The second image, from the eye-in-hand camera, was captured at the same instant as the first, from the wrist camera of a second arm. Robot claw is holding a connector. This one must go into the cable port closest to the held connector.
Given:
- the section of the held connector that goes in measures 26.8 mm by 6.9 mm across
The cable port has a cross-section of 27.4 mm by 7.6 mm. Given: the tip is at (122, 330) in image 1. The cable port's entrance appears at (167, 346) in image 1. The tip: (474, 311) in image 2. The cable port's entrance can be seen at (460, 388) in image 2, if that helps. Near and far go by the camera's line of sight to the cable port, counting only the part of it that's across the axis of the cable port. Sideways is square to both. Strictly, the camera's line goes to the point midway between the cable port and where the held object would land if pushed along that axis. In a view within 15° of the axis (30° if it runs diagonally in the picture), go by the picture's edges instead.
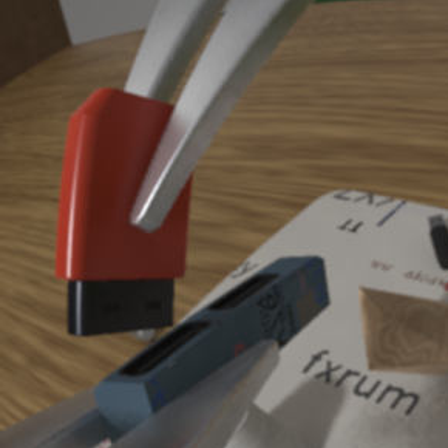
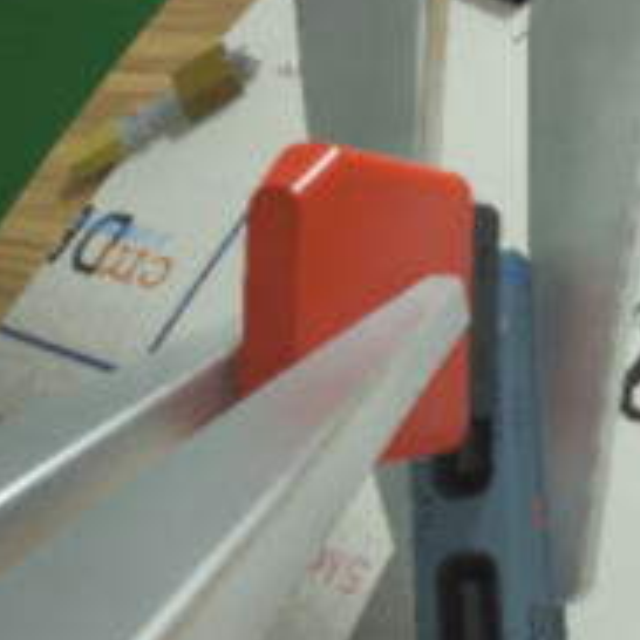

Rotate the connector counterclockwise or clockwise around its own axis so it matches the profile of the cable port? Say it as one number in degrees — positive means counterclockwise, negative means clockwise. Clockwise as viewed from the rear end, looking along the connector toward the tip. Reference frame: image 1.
10
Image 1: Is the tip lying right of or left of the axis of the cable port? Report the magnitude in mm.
Left, 8.7 mm
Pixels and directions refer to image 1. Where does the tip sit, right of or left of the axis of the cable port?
Left
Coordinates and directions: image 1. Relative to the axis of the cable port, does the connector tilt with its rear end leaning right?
Yes
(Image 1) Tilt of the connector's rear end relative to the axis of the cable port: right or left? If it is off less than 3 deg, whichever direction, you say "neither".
Right
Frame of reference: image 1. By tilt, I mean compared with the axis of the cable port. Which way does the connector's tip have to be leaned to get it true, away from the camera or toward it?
Away
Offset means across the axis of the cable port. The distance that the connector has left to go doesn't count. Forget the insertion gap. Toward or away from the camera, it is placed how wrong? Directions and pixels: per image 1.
Too much toward the camera
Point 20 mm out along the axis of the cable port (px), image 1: (146, 254)
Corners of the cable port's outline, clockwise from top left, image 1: (117, 374), (188, 322), (212, 321), (142, 375)
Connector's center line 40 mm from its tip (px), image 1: (136, 131)
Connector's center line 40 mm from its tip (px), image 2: (304, 308)
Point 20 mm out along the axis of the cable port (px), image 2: (394, 342)
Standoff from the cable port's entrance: 6.8 mm
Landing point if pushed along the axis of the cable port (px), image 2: (494, 328)
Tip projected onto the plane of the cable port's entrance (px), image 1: (131, 360)
